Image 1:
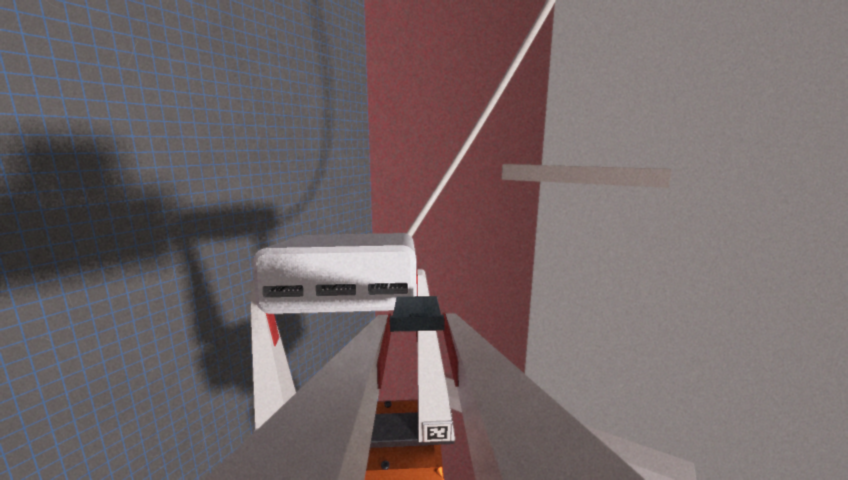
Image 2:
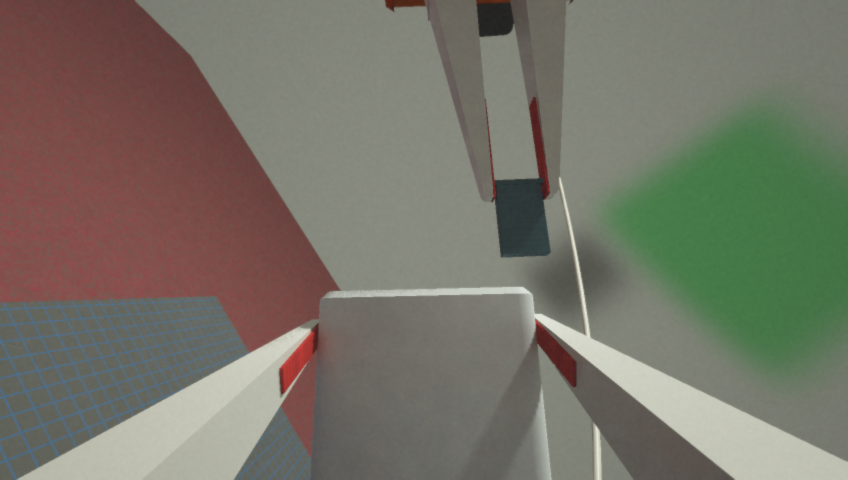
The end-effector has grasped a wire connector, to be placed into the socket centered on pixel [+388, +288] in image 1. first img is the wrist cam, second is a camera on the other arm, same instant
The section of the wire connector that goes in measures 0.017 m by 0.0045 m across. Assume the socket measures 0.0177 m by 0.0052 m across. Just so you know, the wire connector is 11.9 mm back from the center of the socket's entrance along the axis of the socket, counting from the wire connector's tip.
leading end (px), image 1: (416, 301)
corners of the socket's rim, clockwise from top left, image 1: (368, 283), (407, 282), (408, 293), (368, 294)
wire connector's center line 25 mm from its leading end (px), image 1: (416, 320)
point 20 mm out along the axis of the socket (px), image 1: (385, 301)
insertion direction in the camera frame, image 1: [-0.05, -0.11, 0.99]
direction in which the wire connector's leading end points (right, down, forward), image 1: [-0.02, -0.10, 0.99]
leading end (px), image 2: (525, 255)
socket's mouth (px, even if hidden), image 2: (492, 290)
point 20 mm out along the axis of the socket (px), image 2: (488, 236)
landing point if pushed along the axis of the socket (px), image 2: (528, 288)
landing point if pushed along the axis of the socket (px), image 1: (415, 293)
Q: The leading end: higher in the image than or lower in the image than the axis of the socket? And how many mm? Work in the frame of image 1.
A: lower, 2.5 mm
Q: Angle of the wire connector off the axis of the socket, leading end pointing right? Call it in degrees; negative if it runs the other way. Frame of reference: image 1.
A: 1
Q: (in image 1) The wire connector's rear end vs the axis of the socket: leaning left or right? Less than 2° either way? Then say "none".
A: none
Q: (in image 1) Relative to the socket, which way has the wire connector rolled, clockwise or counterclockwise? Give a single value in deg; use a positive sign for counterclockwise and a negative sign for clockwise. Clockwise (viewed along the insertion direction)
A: 0
